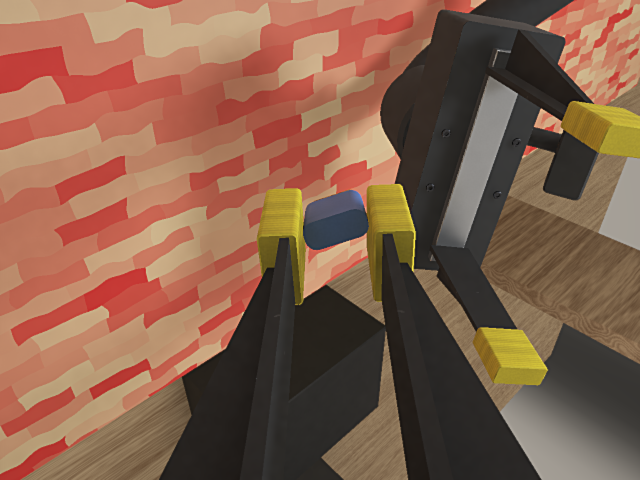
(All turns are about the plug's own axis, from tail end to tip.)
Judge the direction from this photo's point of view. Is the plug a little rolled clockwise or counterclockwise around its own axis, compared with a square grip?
counterclockwise
